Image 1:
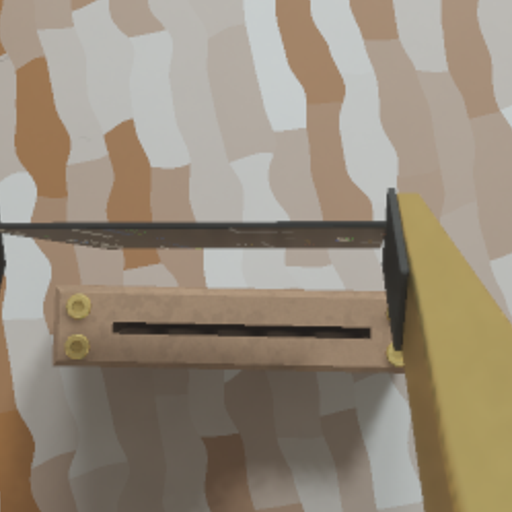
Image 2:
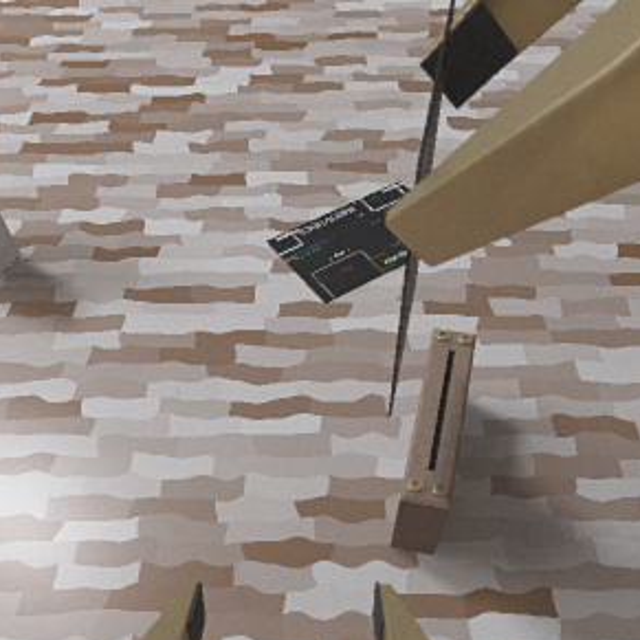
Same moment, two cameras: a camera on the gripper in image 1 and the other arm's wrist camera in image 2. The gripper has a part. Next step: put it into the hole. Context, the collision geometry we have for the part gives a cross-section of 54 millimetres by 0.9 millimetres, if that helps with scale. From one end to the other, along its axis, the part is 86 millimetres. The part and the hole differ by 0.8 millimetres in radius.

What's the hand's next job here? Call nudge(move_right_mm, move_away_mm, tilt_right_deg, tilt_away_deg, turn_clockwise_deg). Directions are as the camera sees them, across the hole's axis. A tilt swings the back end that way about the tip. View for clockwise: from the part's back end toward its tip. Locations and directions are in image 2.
nudge(17.2, 0.2, 0, 6, 1)
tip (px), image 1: (242, 246)
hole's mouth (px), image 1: (241, 330)
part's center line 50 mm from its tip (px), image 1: (211, 236)
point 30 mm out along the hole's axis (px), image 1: (241, 337)
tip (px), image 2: (402, 347)
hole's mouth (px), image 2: (442, 407)
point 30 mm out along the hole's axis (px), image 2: (457, 347)
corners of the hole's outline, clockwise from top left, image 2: (448, 349), (455, 351), (435, 471), (427, 470)
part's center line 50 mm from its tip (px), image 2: (419, 219)
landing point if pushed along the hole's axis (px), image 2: (395, 399)
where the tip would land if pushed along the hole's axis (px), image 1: (242, 249)
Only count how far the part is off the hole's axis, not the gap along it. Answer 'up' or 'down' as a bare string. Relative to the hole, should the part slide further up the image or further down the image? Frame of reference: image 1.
down
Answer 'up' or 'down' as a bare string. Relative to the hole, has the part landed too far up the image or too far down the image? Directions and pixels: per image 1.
up
